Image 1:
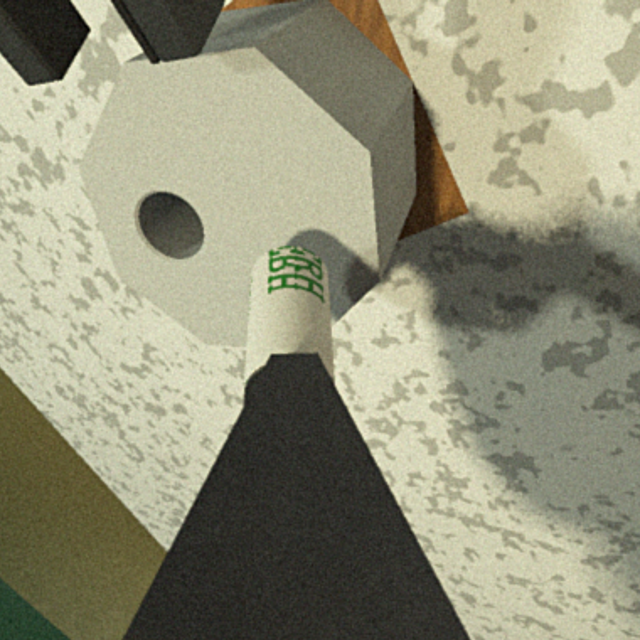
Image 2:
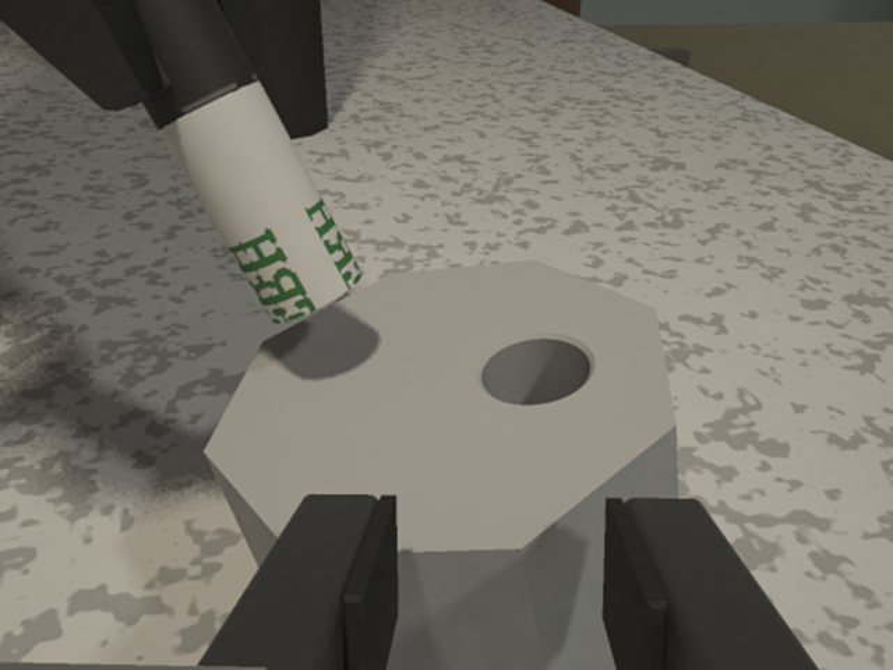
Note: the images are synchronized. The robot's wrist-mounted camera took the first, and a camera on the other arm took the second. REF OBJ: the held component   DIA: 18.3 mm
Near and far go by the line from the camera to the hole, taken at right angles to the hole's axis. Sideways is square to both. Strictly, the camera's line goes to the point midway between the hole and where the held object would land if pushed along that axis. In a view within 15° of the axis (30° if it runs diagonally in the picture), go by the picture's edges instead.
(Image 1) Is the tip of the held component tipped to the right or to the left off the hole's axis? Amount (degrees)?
Left, 18 deg
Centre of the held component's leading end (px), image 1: (289, 277)
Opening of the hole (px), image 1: (169, 228)
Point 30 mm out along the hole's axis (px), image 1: (113, 285)
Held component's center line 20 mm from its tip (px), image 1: (289, 334)
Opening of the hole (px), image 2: (534, 366)
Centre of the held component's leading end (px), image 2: (318, 297)
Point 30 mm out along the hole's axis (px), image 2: (512, 212)
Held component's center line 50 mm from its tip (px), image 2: (165, 29)
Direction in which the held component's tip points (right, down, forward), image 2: [0.42, 0.84, 0.33]
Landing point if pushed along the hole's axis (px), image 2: (337, 360)
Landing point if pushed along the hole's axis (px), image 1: (306, 249)
